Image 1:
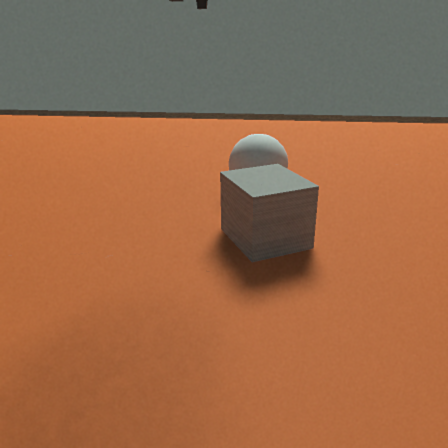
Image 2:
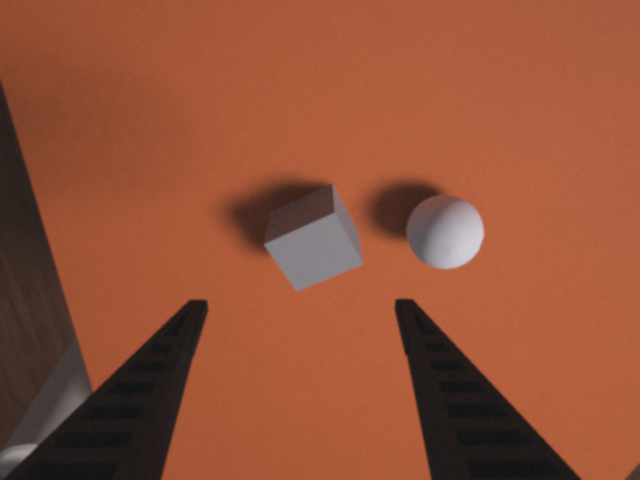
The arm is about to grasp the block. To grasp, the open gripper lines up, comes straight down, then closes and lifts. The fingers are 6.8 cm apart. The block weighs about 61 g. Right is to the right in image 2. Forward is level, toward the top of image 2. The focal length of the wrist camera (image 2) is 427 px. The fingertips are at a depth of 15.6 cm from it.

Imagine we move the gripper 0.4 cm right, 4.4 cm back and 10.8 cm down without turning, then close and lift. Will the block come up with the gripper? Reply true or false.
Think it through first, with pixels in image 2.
Open fingertips: (260, 243) and (367, 243)
Their height above the table: 1.7 cm
Way in: clear.
The fingers overlap it by 2.1 cm from their tips.
Width at the pads: 5.2 cm
Once gripped, the pads press on it about 15° from head-on.
Weight: about 61 g
Center of mass: (314, 237), 0.7 cm horizontally from the middle of where it's gripped
The pads can hold that.
Answer: true

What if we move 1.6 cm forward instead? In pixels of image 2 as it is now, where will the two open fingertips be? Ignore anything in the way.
(201, 267) and (399, 267)

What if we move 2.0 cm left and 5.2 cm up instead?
(89, 437) and (349, 435)
